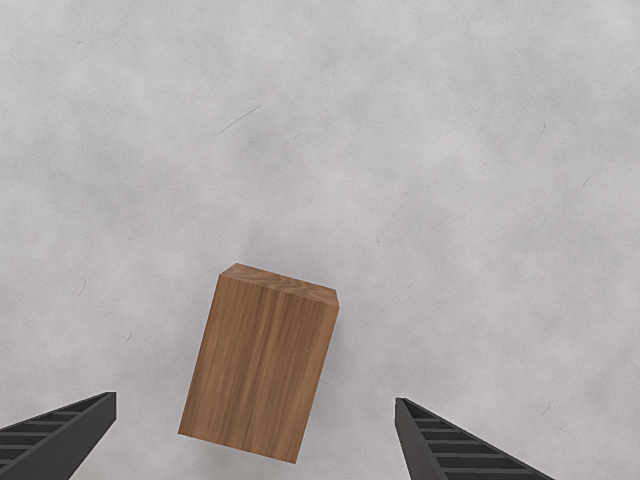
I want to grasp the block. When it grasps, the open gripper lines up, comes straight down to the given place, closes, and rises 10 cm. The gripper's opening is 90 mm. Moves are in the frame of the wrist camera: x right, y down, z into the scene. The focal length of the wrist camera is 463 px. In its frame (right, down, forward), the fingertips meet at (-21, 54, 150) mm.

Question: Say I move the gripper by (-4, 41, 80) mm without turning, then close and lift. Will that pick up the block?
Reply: No

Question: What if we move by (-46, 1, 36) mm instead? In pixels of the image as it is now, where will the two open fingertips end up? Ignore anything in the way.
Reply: (40, 376) and (266, 381)

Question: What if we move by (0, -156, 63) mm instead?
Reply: (177, 16) and (372, 22)
